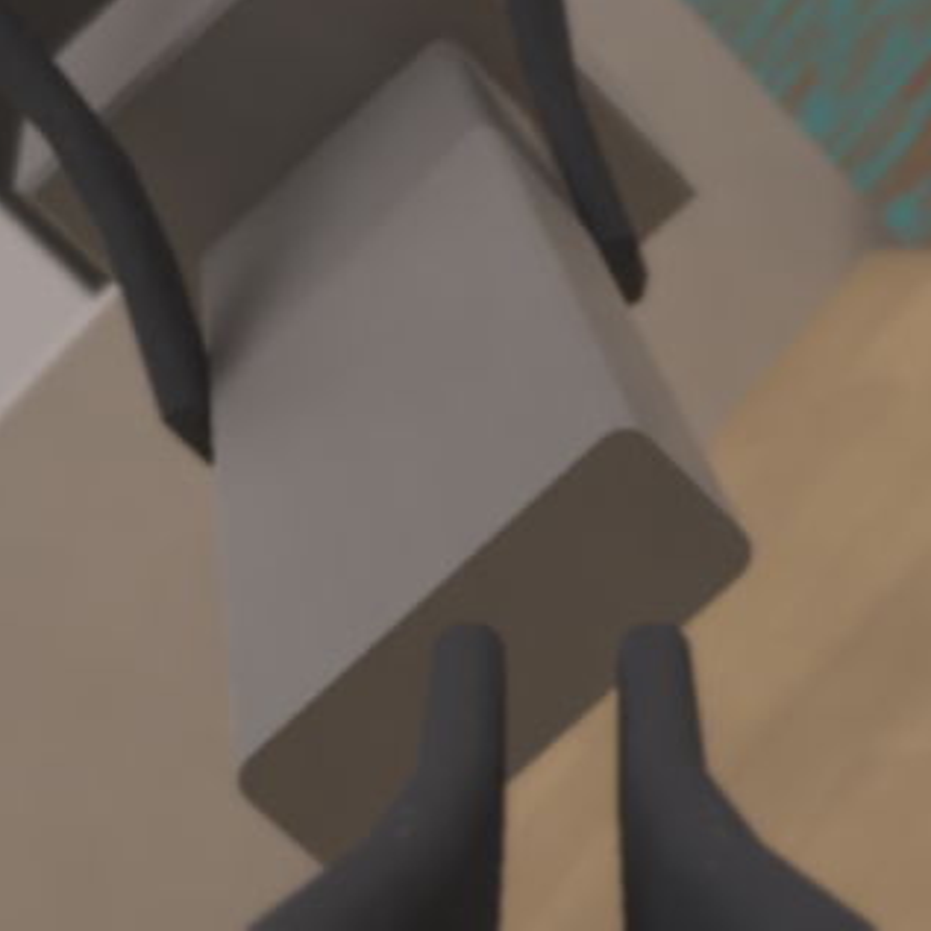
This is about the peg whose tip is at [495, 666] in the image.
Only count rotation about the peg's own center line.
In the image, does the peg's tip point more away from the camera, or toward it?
toward
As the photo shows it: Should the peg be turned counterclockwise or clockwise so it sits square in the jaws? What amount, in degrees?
clockwise, 21.8°
